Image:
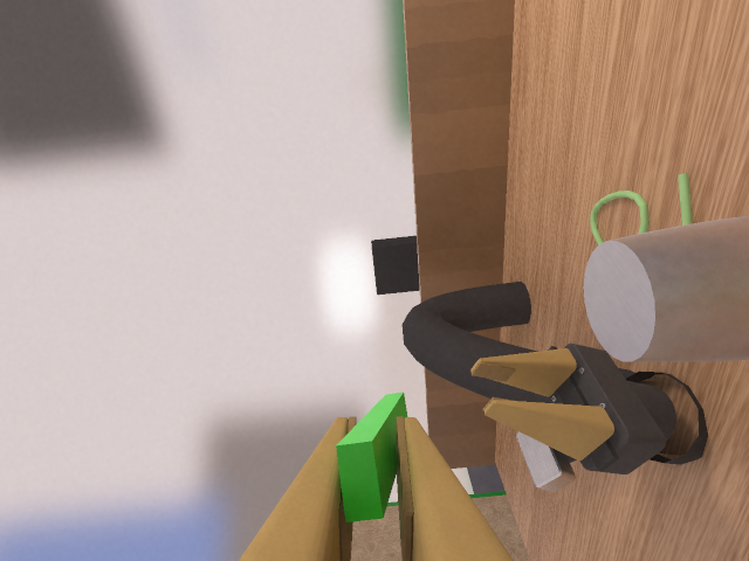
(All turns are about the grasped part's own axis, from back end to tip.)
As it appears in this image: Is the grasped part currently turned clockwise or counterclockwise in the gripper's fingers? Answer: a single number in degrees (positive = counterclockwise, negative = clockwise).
9

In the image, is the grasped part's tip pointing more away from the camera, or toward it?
away

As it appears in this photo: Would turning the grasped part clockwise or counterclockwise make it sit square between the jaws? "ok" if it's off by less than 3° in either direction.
clockwise

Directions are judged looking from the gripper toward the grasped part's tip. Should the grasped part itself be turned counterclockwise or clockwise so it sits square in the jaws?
clockwise

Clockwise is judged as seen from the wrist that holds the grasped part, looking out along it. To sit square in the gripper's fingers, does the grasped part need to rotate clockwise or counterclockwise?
clockwise
